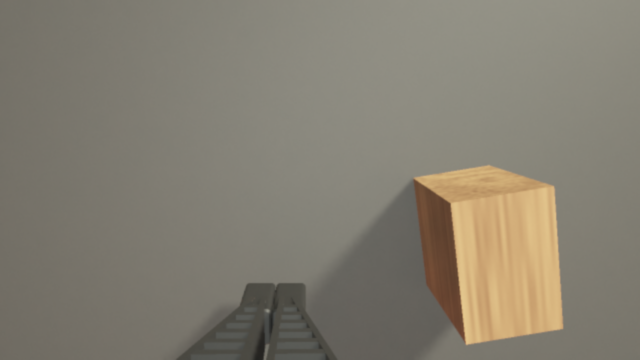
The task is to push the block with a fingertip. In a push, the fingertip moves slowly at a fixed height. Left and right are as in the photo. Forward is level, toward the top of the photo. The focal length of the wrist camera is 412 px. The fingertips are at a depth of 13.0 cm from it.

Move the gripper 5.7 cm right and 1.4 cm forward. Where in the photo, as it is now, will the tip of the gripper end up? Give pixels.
(456, 255)

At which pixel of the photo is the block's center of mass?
(479, 244)

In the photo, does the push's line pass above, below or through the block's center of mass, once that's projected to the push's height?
Below it

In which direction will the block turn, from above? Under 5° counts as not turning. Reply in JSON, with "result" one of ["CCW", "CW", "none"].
{"result": "CCW"}

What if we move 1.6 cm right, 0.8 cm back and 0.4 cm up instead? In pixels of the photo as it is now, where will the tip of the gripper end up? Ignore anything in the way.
(327, 328)
